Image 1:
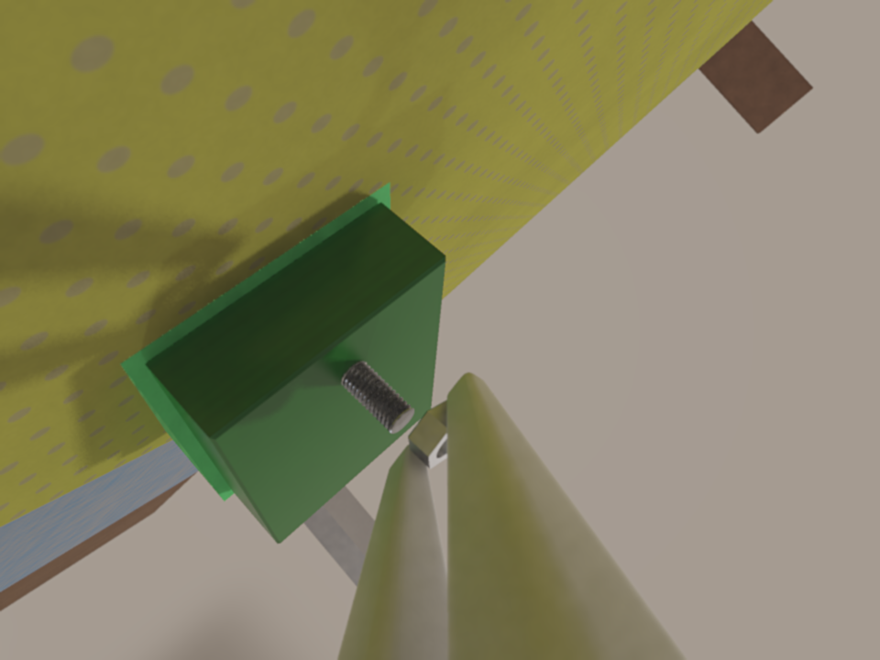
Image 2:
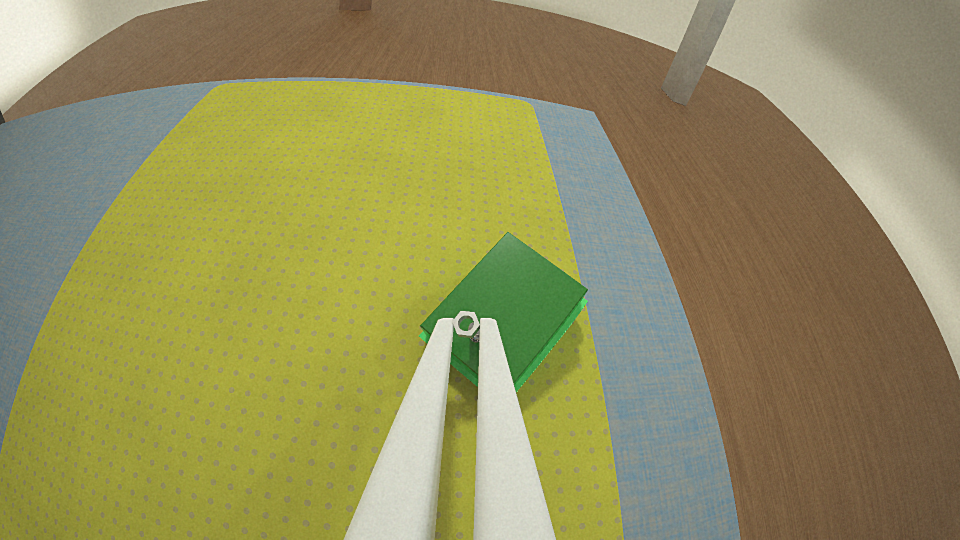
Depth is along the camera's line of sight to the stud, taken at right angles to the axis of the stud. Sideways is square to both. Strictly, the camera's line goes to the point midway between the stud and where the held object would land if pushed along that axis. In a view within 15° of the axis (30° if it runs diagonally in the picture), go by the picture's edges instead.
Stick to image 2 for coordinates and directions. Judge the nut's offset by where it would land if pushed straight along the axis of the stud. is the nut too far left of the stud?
yes
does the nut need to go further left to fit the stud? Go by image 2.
no
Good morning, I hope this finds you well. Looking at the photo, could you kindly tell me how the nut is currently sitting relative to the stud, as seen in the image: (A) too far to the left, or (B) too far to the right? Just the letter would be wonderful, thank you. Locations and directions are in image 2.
A
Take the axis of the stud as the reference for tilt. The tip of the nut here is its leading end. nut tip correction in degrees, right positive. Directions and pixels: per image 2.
-3.5
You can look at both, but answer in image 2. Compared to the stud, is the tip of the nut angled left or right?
Right.
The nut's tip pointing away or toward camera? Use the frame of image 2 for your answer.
away
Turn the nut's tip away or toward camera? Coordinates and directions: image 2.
toward
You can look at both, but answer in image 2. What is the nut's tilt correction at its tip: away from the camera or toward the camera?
The tip needs 1.6° toward the camera.
